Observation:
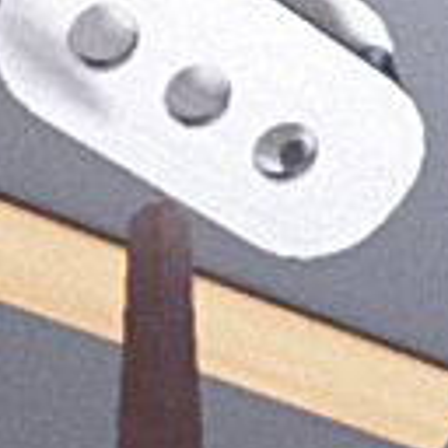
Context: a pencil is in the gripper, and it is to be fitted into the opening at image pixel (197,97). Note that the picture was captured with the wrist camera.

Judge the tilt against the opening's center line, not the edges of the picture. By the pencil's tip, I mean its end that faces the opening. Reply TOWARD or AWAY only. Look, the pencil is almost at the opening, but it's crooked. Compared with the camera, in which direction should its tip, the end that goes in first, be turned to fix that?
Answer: TOWARD
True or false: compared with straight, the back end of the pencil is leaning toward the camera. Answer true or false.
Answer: true
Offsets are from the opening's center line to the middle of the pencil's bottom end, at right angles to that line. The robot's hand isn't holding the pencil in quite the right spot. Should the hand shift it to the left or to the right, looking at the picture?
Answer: It should shift it to the right.
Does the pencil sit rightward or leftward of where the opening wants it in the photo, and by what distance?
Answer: Leftward, 7.5 mm
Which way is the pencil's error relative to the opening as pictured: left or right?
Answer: Left
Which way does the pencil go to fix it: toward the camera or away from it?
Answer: Toward the camera, 3.5 mm.
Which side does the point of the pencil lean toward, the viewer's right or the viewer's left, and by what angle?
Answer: The viewer's right, 2°
